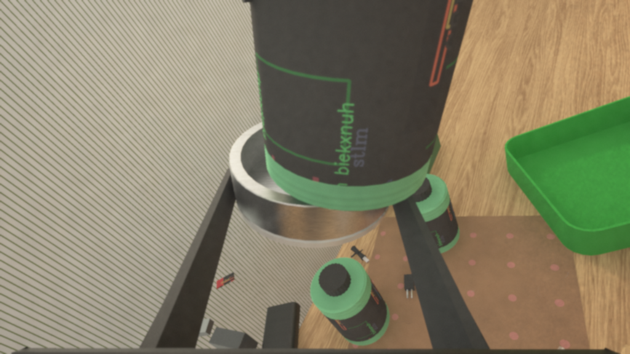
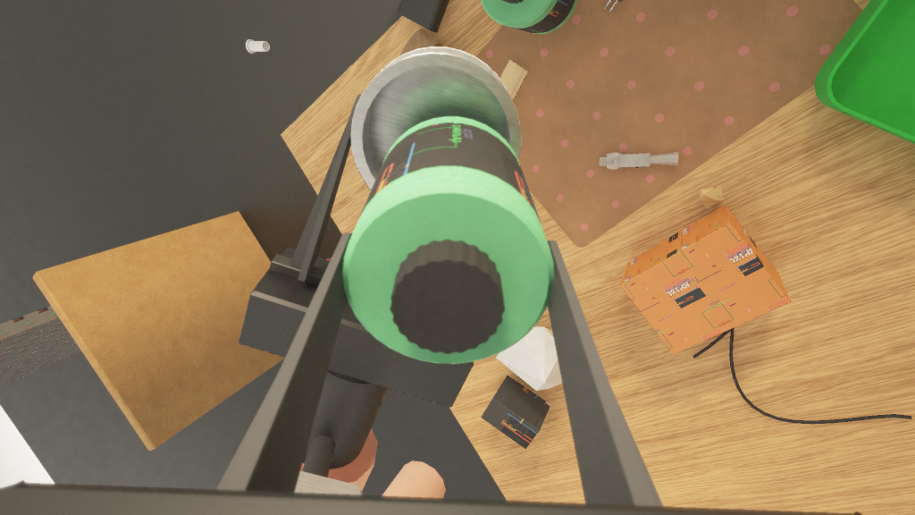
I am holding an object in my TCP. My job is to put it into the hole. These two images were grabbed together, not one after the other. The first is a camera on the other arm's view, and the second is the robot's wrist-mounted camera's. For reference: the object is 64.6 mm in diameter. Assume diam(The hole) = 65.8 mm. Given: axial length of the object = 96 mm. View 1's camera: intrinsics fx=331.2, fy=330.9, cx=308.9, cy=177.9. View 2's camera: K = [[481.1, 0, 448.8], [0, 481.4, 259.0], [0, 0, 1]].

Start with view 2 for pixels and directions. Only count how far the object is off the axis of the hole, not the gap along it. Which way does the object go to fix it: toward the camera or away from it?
Toward the camera, 18 mm.
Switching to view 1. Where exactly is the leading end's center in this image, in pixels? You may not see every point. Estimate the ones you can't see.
[344, 160]
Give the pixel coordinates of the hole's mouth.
[313, 149]
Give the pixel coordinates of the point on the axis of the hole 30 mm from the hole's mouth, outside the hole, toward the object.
[313, 87]
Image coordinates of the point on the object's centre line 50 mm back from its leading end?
[354, 32]
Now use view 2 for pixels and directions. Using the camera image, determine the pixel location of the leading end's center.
[451, 187]
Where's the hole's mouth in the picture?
[436, 144]
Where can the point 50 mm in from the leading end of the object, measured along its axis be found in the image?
[449, 236]
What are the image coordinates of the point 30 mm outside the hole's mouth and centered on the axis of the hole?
[433, 166]
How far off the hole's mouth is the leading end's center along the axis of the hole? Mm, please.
4 mm
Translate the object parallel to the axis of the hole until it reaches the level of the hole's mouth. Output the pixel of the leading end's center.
[451, 184]
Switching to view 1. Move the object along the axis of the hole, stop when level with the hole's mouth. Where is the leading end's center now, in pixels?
[344, 168]
